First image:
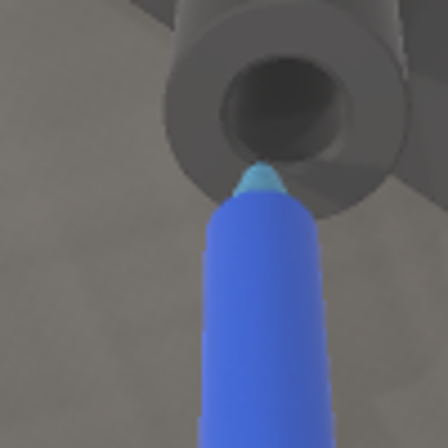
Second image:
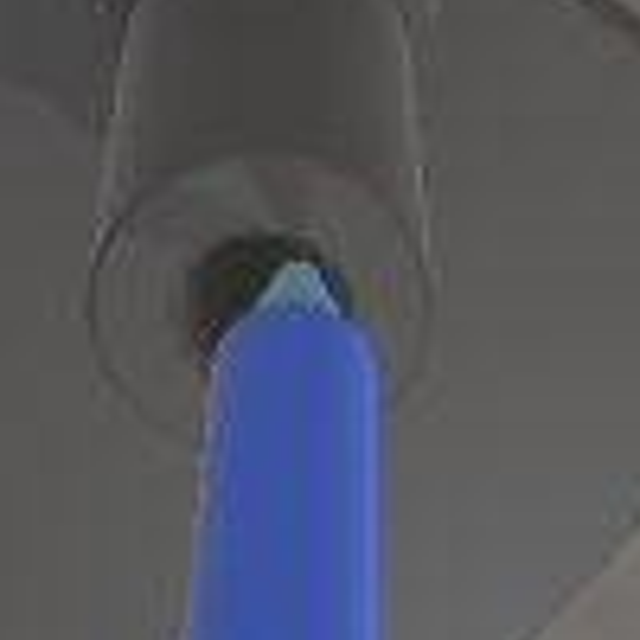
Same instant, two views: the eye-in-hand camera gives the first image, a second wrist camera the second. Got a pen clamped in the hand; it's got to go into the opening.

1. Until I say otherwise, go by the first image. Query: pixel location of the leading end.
(260, 158)

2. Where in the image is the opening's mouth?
(287, 115)

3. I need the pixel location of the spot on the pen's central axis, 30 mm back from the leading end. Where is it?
(265, 359)

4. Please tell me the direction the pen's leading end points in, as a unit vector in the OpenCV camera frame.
[-0.06, -0.38, 0.92]

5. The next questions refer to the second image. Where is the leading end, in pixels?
(299, 255)

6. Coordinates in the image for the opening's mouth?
(260, 312)

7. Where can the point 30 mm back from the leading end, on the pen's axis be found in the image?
(284, 545)

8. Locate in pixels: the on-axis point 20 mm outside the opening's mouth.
(255, 498)

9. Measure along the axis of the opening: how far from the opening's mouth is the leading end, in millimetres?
0 mm

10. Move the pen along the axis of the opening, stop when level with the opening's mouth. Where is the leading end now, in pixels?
(299, 253)

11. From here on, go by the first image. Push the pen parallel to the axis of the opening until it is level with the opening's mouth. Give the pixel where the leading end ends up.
(260, 157)

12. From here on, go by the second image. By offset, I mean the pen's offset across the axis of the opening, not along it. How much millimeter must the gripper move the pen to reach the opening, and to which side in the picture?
2 mm to the left

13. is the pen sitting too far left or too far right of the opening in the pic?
too far right

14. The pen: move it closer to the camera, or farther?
Farther

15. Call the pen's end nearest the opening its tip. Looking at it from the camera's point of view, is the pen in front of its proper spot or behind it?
front
